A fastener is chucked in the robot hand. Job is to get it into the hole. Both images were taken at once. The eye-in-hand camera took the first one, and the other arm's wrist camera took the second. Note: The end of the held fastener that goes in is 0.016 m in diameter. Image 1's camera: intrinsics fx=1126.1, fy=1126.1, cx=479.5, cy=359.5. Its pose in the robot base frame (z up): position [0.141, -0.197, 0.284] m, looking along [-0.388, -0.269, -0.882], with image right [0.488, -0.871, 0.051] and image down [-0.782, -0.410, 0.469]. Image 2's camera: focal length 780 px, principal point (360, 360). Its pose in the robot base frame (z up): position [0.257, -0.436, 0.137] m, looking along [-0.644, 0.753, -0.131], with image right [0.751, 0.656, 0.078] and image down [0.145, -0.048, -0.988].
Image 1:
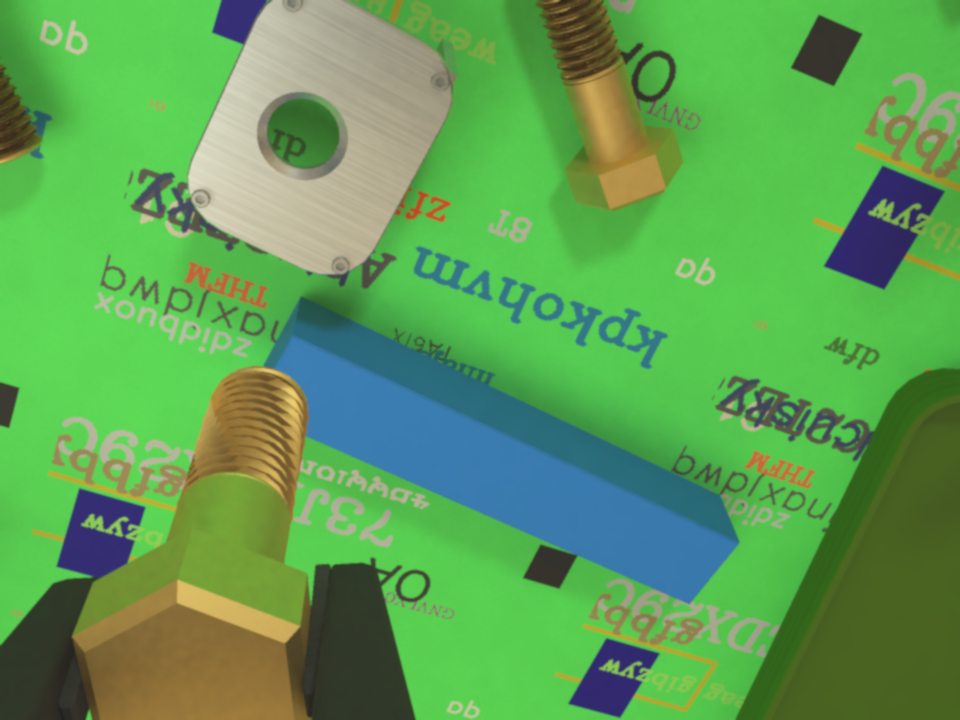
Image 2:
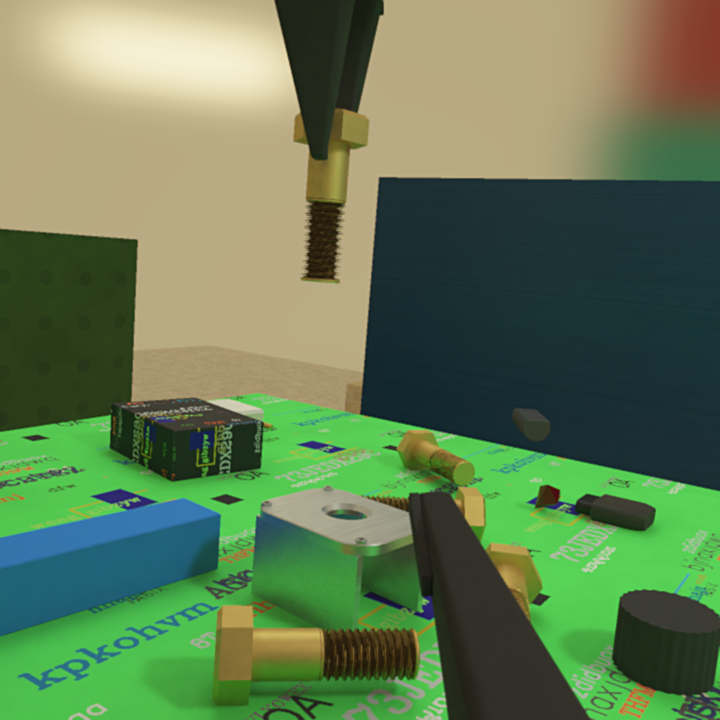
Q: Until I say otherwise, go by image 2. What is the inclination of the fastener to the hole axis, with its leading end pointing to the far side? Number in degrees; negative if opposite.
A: 0
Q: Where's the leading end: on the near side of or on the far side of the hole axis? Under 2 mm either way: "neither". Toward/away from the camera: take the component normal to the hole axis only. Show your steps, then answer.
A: Image 2: leading end at (320, 281), hole at (347, 511)
Image 1: leading end at (260, 406), hole at (302, 136)
Let g be the gap along the axis, d the offset away from image 2's camera, and s the offset to the right in image 2
s ≈ -17.1 mm
In image 2 it looks 85.8 mm out along the axis: 0.95 g + 0.32 d + 0.01 s = 85.8
In image 1 it looks 5.9 mm across the axis (right is positive): -0.84 d - 0.55 s = 5.9
Solving: g = 89.1 mm, d = 4.2 mm
So: far side
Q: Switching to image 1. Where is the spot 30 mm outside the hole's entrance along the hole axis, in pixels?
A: (289, 181)
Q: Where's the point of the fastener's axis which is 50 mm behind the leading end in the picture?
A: (211, 614)
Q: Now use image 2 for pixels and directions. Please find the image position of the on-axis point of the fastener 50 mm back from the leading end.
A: (329, 148)
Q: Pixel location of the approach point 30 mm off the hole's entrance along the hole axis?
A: (352, 437)
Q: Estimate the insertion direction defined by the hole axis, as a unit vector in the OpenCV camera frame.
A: [-0.08, 0.99, 0.13]
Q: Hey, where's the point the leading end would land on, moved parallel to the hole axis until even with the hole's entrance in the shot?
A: (304, 504)
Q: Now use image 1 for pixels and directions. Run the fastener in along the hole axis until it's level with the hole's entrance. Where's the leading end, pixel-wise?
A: (307, 211)
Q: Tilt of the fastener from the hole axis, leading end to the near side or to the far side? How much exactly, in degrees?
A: 0°
